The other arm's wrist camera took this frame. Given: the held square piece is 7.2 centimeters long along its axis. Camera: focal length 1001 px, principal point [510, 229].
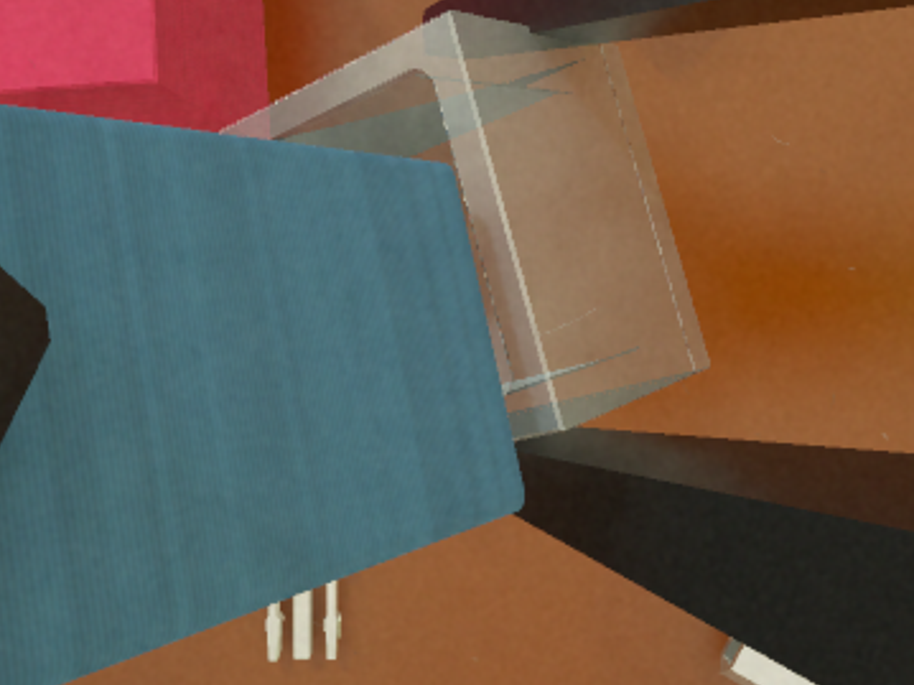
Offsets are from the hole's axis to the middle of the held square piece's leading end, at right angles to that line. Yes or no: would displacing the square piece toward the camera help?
No
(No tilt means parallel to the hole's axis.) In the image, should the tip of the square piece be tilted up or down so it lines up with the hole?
up
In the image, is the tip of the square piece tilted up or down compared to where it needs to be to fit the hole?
down
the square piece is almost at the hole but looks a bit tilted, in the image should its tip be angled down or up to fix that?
its tip should be angled up.
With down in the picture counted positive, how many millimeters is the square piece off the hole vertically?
10.5 mm
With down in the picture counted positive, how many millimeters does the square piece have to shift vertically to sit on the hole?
-10.5 mm
